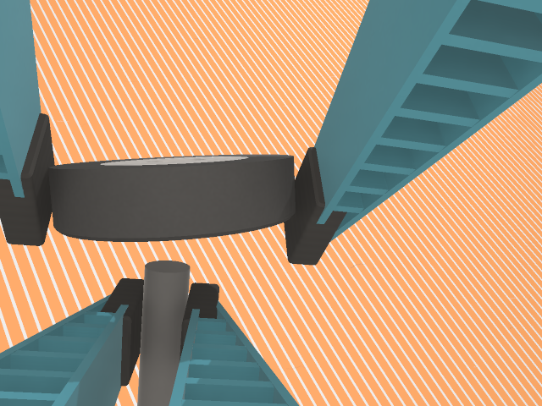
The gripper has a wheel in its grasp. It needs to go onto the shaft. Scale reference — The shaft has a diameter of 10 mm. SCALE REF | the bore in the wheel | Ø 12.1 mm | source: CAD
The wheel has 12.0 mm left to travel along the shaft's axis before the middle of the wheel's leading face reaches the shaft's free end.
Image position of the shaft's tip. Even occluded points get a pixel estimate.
(167,266)
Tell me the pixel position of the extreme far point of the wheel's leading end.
(180,204)
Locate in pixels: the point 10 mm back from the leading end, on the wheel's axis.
(176,171)
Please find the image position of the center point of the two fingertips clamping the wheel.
(173,225)
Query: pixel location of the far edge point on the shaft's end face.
(168,260)
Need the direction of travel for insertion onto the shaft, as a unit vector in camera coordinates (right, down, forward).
[-0.09, 0.99, 0.15]
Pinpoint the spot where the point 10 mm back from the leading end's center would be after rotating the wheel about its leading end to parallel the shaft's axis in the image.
(182,171)
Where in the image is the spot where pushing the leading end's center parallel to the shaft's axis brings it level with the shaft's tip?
(176,273)
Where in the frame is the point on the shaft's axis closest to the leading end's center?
(170,213)
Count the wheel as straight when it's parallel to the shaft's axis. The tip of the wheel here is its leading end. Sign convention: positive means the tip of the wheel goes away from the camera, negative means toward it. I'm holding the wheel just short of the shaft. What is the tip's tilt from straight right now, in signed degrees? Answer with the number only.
-2
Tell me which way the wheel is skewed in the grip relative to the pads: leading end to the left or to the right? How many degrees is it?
9° right
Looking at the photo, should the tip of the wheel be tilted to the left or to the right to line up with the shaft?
To the left.
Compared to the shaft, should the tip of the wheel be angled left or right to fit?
Left.
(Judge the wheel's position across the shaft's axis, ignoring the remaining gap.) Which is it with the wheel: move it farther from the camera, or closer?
Move it farther from the camera, 5 mm.
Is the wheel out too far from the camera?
No
